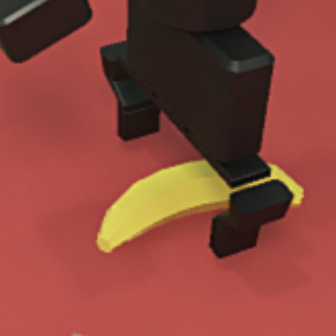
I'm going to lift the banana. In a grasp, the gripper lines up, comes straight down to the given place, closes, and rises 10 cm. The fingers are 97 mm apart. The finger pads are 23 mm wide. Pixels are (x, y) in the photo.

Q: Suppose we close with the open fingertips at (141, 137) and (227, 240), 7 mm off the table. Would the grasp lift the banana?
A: Yes
